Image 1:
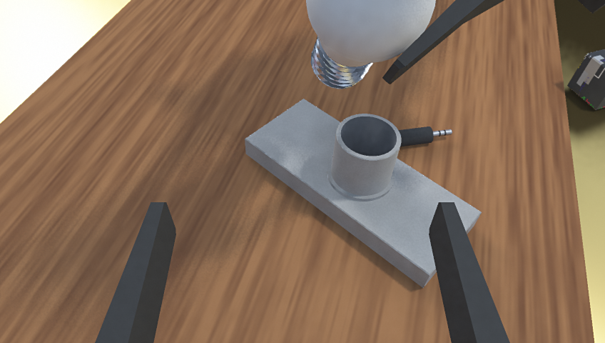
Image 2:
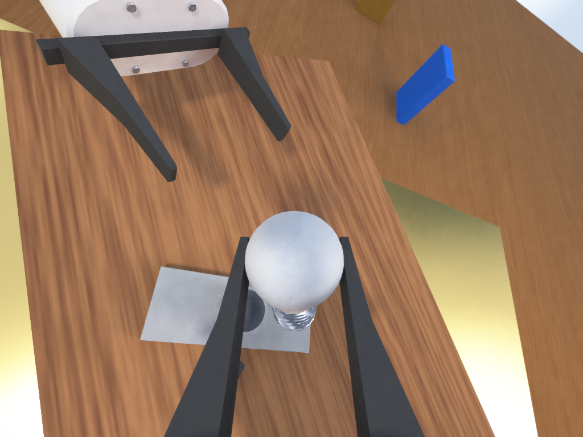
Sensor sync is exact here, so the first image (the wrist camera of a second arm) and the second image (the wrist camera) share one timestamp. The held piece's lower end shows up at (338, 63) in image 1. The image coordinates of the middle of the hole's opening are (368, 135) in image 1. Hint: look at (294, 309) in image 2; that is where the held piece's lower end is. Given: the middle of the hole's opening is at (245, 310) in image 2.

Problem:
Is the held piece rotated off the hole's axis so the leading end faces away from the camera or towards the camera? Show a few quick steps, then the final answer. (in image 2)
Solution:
Leading end at (294, 309)
50 mm back along its center line: (294, 264)
If it were straight, that would be at (339, 303)
The difference has a component of 29.9 px towards the camera
At about 1.99 px/mm, that's 29.9 / 1.99 = 15.0 mm
Its rear end leans asin(15.0 / 50) = 17° that way, so its leading end points away from the camera
Answer: Away

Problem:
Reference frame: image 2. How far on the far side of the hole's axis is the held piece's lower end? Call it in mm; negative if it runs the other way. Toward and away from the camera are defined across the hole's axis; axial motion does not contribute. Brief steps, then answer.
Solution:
Image 2: leading end at (294, 309), hole at (245, 310)
Image 1: leading end at (338, 63), hole at (368, 135)
Let g be the gap along the axis, d the offset away from image 2's camera, and s the offset downward in image 2
s ≈ 4.7 mm
In image 2 it looks 28.0 mm out along the axis: 0.23 g + 0.97 d - 0.05 s = 28.0
In image 1 it looks 29.0 mm out along the axis: 0.72 g + 0.16 d + 0.67 s = 29.0
Solving: g = 31.1 mm, d = 21.7 mm
Answer: 21.7
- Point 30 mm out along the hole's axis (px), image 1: (379, 86)
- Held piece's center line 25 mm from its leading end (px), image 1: (350, 37)
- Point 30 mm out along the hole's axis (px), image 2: (257, 307)
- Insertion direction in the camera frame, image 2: [-0.39, 0.34, 0.86]
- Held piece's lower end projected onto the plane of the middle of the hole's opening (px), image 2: (276, 312)
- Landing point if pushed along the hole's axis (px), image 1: (332, 114)

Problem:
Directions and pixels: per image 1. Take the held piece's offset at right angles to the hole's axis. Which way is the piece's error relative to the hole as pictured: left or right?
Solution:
Left

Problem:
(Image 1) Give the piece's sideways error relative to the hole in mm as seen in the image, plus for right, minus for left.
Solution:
-19.3 mm

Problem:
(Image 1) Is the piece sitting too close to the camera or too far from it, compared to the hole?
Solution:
Too far

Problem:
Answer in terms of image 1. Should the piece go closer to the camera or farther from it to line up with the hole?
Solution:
Closer
